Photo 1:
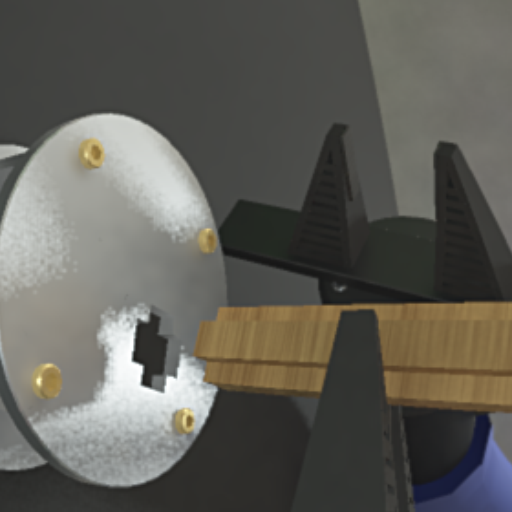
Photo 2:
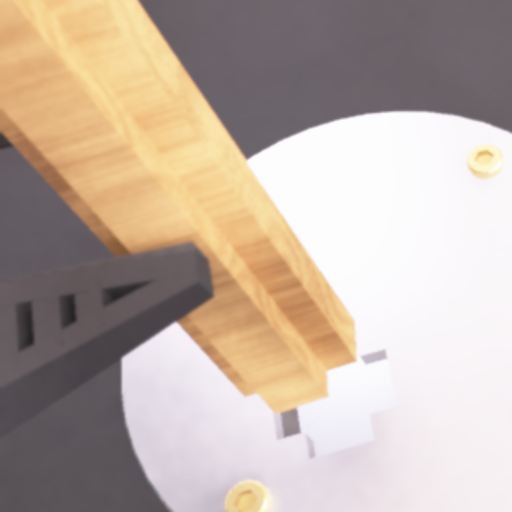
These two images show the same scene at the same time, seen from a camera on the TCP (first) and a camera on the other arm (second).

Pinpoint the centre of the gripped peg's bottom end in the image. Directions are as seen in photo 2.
[300, 357]
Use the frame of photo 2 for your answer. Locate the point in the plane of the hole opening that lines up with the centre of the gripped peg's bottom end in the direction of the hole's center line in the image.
[334, 398]
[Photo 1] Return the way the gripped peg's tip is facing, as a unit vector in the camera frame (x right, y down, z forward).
[-0.78, 0.00, 0.62]
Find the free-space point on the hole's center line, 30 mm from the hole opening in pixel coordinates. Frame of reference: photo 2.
[267, 315]
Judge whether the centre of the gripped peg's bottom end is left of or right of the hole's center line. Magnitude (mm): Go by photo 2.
Right, 0.5 mm
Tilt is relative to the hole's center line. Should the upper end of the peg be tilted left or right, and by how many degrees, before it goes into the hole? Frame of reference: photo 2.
Right, 9.4 degrees
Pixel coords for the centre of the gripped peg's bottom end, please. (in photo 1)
[223, 349]
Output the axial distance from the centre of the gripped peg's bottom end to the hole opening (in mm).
16.9 mm
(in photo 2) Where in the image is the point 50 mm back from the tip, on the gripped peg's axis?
[96, 100]
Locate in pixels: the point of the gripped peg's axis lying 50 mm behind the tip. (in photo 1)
[430, 356]
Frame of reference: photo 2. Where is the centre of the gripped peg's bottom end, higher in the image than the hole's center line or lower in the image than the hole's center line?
Lower
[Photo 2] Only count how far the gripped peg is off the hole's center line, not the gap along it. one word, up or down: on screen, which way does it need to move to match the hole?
up
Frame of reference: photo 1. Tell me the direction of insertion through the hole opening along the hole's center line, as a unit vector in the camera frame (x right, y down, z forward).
[-0.92, 0.03, 0.40]
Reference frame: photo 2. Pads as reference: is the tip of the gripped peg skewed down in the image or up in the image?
Down
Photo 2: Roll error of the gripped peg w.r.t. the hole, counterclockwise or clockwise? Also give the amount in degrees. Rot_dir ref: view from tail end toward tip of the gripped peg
Clockwise, 1.7°
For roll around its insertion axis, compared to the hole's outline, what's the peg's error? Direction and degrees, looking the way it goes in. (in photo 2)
Clockwise 1.7°
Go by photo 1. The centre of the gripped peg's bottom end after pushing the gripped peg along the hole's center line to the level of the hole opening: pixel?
[160, 349]
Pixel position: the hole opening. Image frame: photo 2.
[332, 393]
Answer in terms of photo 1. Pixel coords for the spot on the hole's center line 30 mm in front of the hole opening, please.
[275, 348]
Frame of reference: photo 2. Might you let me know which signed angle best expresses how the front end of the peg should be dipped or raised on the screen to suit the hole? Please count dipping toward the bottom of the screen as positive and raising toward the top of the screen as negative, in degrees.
-11.7°
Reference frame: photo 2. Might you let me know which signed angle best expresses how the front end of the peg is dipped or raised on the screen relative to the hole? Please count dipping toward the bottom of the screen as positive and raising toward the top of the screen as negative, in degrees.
+11.7°
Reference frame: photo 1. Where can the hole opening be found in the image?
[157, 349]
